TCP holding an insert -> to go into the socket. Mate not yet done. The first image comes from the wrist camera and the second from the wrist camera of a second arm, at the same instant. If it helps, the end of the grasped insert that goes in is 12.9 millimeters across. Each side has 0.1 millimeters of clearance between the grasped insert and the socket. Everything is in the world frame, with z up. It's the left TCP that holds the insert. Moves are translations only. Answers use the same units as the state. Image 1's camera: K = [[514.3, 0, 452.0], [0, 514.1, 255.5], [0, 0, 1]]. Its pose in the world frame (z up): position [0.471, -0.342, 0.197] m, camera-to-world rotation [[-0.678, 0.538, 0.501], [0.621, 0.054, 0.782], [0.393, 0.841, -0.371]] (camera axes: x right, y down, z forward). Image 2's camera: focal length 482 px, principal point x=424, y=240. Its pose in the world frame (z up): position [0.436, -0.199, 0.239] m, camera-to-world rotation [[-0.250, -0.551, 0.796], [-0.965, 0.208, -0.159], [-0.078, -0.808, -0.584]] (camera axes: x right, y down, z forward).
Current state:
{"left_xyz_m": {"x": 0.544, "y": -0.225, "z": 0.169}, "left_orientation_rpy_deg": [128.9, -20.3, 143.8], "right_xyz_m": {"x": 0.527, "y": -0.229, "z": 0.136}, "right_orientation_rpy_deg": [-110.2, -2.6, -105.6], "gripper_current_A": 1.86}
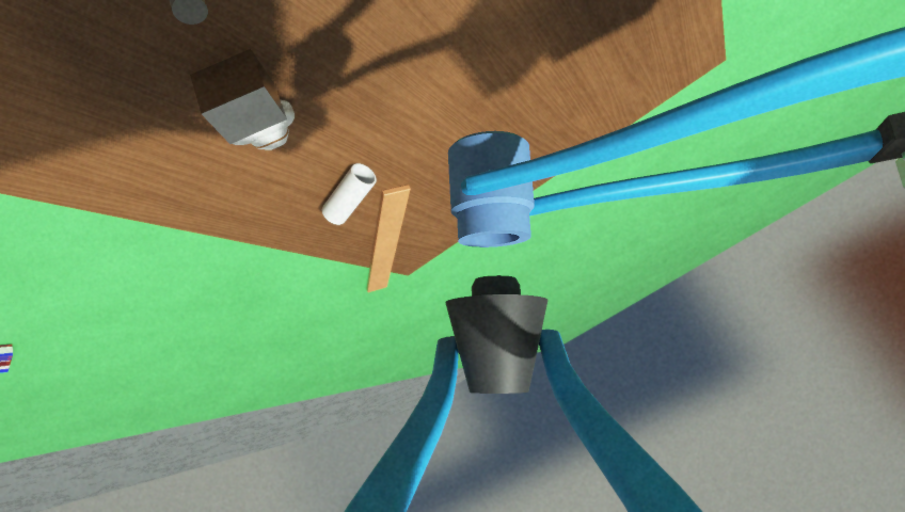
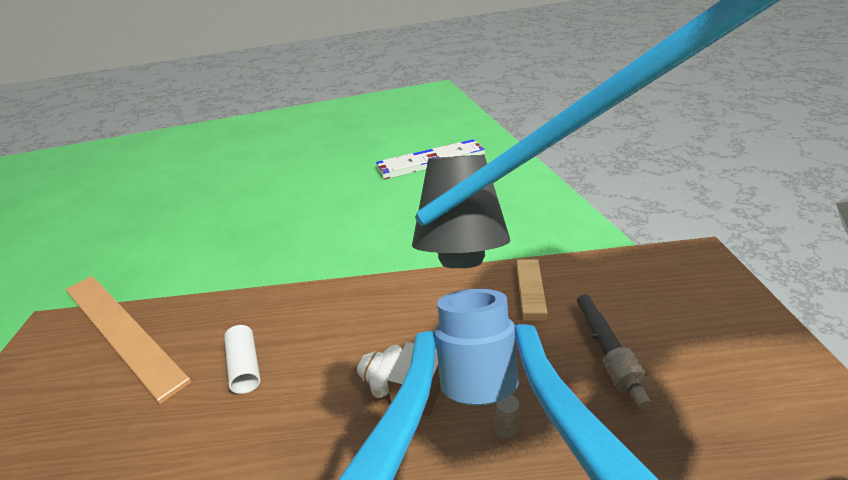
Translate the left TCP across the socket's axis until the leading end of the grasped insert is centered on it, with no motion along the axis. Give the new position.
{"x": 0.543, "y": -0.226, "z": 0.170}
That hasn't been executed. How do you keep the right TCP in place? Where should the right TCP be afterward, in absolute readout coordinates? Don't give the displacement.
{"x": 0.527, "y": -0.229, "z": 0.136}
